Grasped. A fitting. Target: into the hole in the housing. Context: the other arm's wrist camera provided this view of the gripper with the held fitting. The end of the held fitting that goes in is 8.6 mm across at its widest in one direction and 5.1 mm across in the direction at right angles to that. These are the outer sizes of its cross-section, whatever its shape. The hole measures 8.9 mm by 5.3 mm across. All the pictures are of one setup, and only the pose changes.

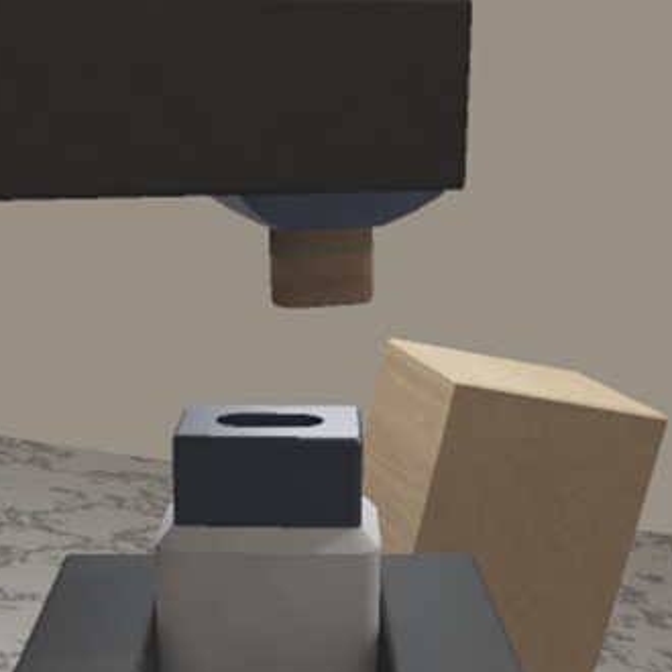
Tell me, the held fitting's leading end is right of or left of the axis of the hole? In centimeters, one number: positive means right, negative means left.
0.4

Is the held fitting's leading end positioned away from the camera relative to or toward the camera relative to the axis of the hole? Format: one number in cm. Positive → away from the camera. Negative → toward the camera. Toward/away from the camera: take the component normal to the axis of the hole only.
0.6

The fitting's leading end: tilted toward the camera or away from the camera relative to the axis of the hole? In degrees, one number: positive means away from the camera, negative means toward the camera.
0

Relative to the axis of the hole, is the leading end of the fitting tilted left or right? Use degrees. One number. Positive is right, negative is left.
2
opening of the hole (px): (270, 420)
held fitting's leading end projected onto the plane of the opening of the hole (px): (321, 404)
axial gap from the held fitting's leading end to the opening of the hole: 0.9 cm

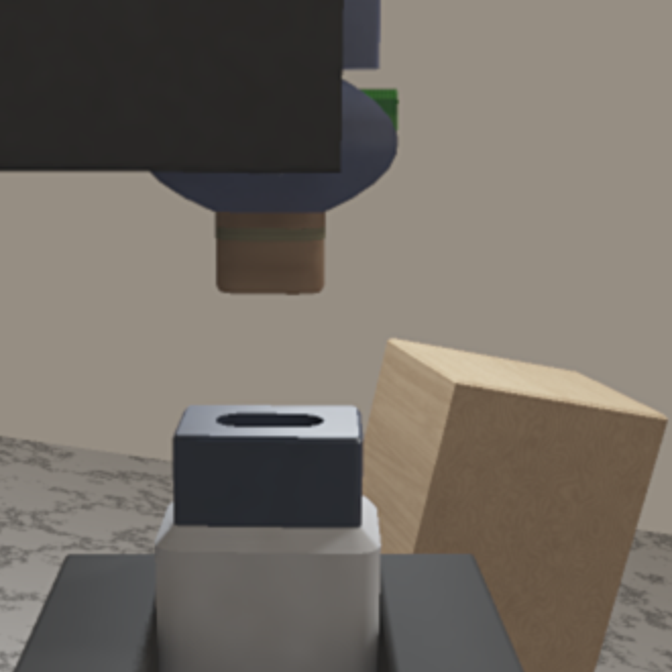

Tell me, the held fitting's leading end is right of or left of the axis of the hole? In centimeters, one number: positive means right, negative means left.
0.0

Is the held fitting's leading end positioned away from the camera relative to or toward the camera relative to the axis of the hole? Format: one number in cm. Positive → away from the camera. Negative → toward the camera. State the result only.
0.0

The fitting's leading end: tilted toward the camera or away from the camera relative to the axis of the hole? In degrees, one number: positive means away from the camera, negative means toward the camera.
0

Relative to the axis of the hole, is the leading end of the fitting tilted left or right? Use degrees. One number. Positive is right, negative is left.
0
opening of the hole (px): (270, 420)
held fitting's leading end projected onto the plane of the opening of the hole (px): (270, 420)
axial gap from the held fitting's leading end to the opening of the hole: 1.1 cm
